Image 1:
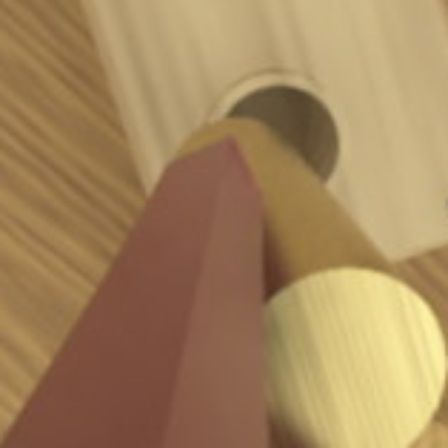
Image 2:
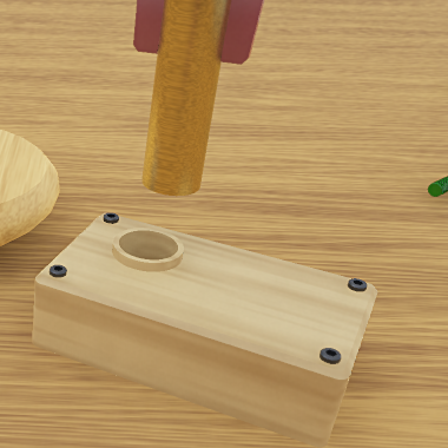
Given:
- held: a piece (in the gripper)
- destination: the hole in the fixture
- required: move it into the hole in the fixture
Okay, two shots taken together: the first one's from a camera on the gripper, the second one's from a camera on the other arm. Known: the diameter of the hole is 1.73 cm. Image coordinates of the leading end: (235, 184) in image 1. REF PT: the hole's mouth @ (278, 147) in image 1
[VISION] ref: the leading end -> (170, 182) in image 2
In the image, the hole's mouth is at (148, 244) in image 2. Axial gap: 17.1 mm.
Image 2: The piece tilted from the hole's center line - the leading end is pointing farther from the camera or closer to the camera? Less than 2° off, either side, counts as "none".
none

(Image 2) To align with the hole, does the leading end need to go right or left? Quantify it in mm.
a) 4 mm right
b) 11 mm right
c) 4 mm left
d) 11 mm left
c

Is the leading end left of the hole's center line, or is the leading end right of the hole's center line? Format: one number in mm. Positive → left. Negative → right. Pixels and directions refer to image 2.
-4

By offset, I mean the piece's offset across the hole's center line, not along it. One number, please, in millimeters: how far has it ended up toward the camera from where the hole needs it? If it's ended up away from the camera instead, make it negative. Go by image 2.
-7 mm

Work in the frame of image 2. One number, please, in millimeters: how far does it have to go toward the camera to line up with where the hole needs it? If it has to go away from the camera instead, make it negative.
+7 mm
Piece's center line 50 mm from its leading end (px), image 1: (310, 318)
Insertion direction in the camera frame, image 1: [-0.20, -0.19, 0.96]
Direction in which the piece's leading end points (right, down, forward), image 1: [-0.20, -0.19, 0.96]
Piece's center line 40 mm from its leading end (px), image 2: (191, 44)
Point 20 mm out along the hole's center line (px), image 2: (156, 182)
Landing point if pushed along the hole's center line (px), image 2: (163, 234)
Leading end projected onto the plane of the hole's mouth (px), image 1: (218, 154)

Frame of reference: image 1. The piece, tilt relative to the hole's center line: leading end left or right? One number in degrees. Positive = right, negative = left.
0
